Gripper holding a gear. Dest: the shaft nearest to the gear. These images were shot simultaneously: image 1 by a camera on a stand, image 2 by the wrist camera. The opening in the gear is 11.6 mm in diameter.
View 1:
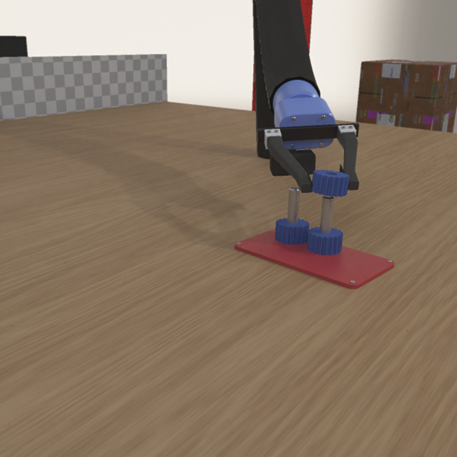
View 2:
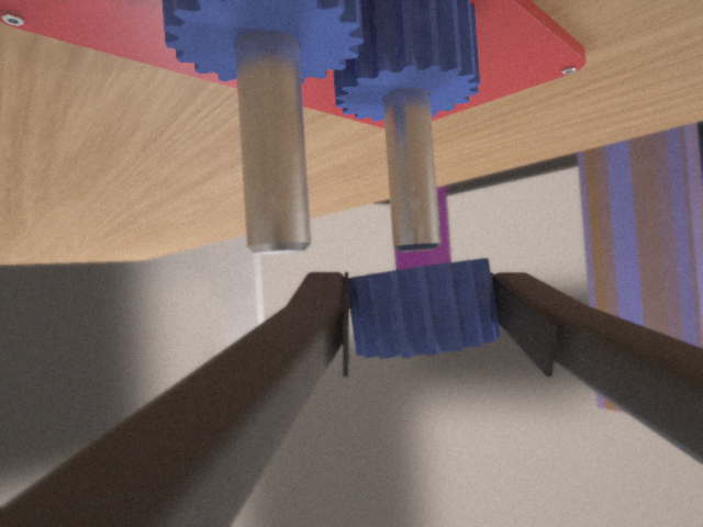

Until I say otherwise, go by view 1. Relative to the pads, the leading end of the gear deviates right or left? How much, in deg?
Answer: left, 8.2°
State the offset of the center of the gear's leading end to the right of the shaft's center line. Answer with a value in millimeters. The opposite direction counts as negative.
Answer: 0.0
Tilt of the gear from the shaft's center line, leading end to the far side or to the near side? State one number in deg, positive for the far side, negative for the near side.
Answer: -2.3
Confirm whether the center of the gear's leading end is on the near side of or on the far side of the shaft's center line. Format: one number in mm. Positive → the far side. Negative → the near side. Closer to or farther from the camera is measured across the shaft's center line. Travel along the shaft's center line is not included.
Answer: -1.9
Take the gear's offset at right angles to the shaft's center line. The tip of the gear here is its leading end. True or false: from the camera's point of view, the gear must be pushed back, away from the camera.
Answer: True
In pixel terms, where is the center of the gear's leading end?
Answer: (328, 192)
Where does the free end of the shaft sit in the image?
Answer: (328, 196)
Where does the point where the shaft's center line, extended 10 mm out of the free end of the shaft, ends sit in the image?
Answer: (329, 186)
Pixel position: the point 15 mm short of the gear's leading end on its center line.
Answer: (330, 177)
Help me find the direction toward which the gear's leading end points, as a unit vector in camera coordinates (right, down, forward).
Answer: [-0.10, 0.95, 0.30]
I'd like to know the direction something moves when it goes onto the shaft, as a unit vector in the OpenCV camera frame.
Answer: [-0.02, 0.95, 0.32]
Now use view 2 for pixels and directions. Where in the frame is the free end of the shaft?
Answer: (416, 250)
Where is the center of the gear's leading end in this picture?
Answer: (415, 268)
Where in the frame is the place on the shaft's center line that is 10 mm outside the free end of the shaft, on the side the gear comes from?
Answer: (419, 292)
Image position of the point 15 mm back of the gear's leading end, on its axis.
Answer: (424, 330)
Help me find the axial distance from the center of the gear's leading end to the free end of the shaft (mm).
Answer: 4.3 mm
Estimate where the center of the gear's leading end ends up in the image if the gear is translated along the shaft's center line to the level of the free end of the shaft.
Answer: (413, 250)
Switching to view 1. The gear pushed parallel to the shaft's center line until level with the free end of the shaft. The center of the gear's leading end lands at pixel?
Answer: (328, 196)
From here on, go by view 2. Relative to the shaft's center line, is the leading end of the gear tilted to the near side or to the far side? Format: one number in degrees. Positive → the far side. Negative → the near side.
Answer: 0.7
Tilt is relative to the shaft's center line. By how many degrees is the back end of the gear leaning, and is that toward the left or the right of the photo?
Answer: 4.4°, toward the right.
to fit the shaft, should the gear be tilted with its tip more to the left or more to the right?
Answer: right
